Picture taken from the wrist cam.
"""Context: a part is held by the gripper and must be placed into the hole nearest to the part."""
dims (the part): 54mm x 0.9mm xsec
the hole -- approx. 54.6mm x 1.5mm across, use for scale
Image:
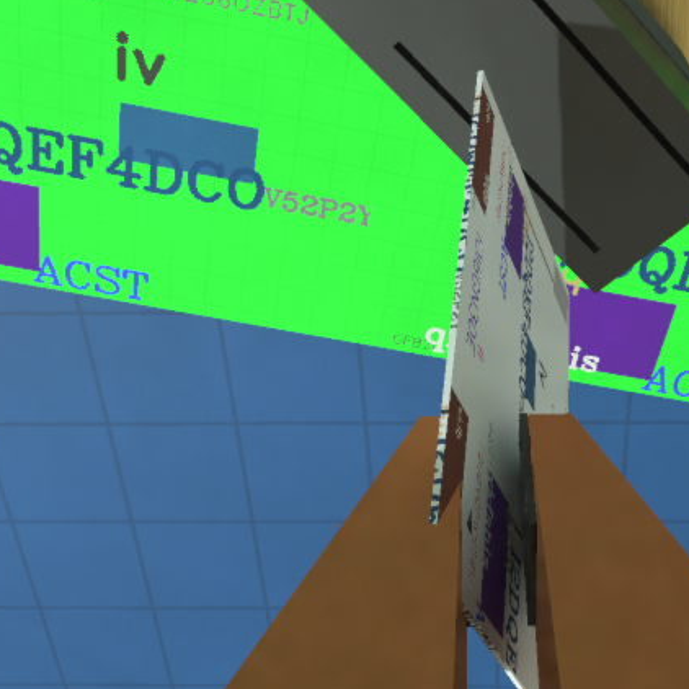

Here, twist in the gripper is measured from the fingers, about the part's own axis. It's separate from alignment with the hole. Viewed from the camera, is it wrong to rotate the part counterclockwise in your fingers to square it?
Yes

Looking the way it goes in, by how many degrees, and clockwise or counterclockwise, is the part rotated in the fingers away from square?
It's rotated 17° counterclockwise away from square.

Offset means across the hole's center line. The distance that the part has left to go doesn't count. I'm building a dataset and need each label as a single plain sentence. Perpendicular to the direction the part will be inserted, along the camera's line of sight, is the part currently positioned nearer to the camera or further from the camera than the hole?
It is positioned further from the camera.

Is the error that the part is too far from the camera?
Yes

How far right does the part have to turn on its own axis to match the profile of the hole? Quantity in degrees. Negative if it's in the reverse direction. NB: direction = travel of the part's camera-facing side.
-25

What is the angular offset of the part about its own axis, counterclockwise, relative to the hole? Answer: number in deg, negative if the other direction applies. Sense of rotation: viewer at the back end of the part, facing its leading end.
-25

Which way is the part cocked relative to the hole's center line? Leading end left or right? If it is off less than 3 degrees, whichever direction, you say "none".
Right

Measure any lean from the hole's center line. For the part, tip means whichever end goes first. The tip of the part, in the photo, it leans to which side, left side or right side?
right

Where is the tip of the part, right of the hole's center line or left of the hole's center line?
Right

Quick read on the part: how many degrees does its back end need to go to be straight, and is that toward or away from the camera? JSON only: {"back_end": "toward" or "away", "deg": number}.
{"back_end": "toward", "deg": 17}

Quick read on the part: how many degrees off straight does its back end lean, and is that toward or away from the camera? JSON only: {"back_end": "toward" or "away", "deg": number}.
{"back_end": "away", "deg": 17}

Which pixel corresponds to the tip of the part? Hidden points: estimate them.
[528, 192]

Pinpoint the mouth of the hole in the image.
[502, 153]

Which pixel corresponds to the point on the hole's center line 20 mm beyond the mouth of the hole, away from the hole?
[503, 199]

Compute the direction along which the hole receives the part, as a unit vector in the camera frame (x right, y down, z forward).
[0.02, -0.51, 0.86]

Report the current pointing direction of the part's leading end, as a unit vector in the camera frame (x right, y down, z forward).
[0.07, -0.75, 0.66]

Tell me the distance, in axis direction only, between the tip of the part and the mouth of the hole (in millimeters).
7.8 mm

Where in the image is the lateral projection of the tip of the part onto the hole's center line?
[502, 170]

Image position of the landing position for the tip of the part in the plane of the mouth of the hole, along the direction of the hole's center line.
[526, 175]
